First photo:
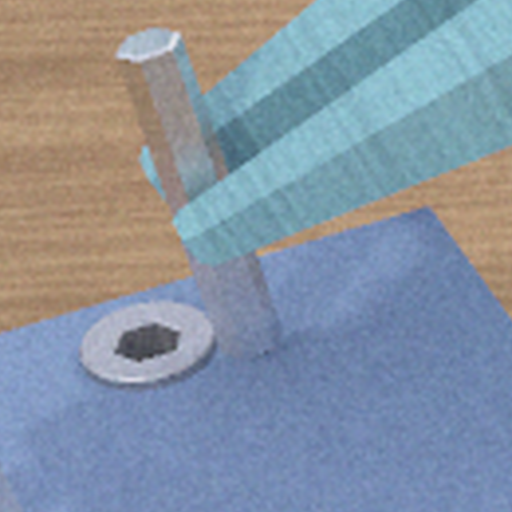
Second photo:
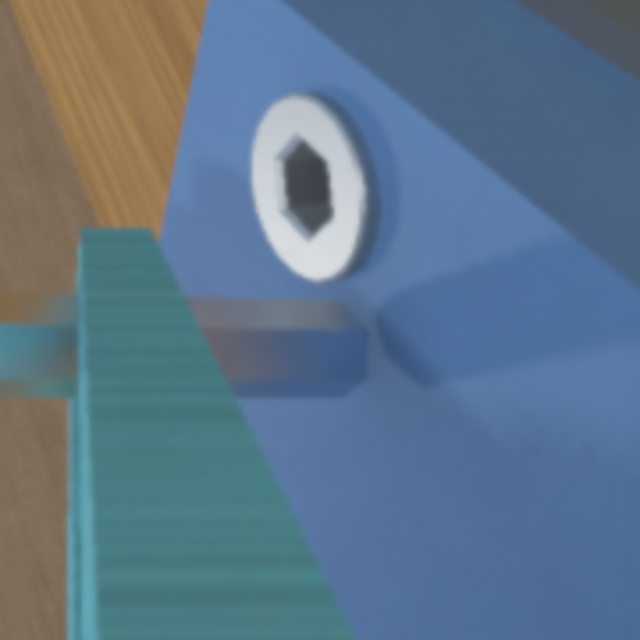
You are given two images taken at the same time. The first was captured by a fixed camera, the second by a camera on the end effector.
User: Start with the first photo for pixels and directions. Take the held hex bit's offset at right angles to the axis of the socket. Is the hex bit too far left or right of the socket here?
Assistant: right

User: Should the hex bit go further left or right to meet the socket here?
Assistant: left

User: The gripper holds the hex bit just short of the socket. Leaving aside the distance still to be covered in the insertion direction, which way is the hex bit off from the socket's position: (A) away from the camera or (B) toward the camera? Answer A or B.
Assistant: B

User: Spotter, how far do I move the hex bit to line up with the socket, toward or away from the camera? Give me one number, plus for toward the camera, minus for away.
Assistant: -7.6 mm

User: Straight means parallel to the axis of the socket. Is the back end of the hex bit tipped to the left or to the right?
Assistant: left

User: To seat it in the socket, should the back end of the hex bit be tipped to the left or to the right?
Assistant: right

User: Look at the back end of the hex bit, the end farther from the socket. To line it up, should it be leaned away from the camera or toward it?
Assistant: Toward it

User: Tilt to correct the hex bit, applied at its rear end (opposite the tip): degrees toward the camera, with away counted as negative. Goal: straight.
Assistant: 6°
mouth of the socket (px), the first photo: (146, 338)
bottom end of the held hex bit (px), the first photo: (253, 345)
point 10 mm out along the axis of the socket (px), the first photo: (132, 280)
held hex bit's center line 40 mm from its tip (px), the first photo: (164, 92)
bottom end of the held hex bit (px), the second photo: (347, 349)
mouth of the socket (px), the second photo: (302, 187)
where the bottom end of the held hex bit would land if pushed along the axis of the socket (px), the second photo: (353, 348)
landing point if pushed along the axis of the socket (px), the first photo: (254, 350)
